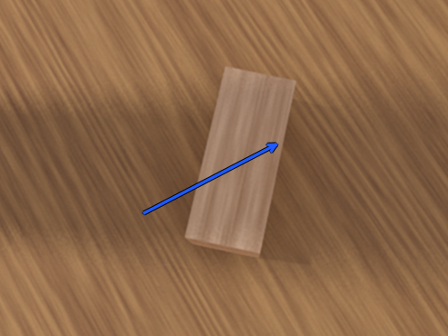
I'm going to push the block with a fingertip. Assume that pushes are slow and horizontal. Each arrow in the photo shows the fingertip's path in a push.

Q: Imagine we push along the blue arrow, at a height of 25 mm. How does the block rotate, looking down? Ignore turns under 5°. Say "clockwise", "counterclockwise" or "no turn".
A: counterclockwise
